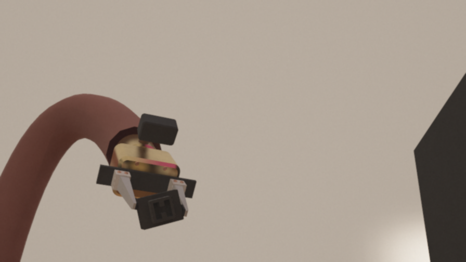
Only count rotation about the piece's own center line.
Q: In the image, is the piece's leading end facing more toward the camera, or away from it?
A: toward
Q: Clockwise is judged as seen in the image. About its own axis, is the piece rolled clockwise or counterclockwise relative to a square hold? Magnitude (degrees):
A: counterclockwise, 22°
